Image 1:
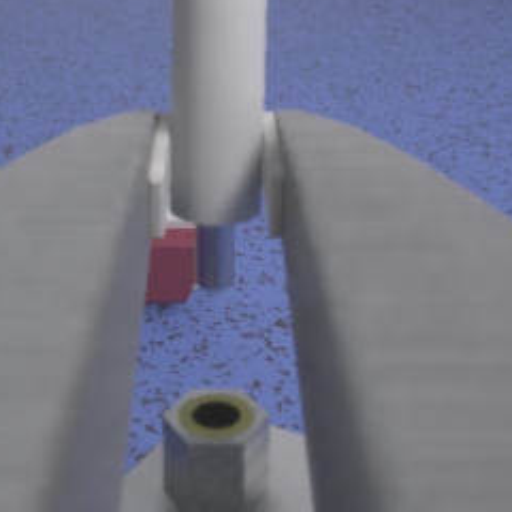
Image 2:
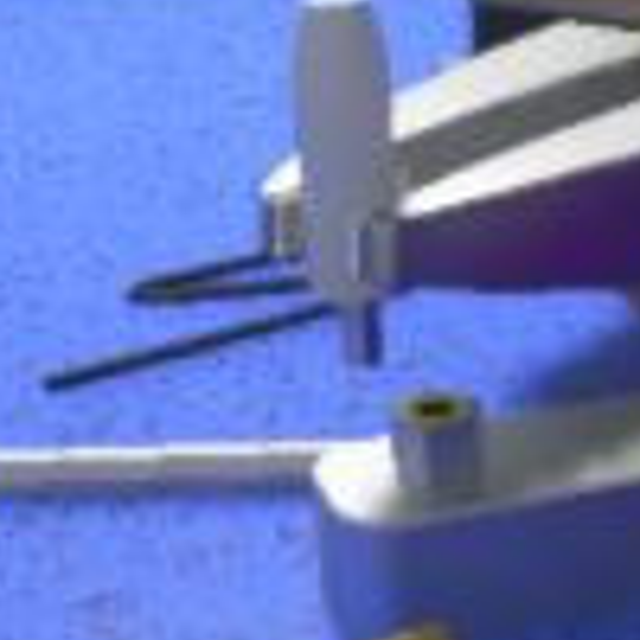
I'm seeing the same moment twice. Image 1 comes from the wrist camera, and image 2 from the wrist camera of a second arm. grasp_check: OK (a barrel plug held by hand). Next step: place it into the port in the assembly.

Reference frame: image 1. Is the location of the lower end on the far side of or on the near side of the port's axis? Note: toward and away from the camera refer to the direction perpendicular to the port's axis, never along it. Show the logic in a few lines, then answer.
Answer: Image 1: lower end at [214, 286], port at [216, 415]
Image 2: lower end at [365, 365], port at [435, 407]
Let g be the gap along the axis, d the offset away from image 1's camera, and s the offset to the right in image 1
s ≈ -0.3 mm
In image 1 it looks 16.1 mm out along the axis: 0.85 g + 0.53 d = 16.1
In image 2 it looks 6.0 mm out along the axis: 0.92 g - 0.29 d + 0.27 s = 6.0
Solving: g = 10.8 mm, d = 13.1 mm
=> Far side
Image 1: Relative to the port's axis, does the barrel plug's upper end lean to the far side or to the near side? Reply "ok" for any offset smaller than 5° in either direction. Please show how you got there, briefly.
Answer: If it were straight, the barrel plug would be seen about 65° from end-on
It's seen about 66° from end-on
Its upper end leans 66 - 65 = 1° to the far side, so its lower end points to the near side
=> ok
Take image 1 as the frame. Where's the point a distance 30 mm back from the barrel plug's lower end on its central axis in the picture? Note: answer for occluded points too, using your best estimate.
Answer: [217, 71]
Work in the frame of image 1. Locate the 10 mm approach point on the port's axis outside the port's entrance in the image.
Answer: [216, 339]
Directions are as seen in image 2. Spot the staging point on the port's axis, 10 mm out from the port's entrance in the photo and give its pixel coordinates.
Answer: [431, 340]
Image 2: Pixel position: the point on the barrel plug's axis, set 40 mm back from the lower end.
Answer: [339, 65]
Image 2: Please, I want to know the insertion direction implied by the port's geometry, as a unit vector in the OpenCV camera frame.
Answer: [0.01, 0.91, 0.41]
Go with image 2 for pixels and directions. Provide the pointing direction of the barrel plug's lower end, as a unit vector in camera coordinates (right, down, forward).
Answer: [0.03, 0.91, 0.42]
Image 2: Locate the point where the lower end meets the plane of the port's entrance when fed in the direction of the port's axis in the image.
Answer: [370, 440]
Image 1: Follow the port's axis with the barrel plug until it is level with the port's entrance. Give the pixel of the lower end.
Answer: [214, 360]
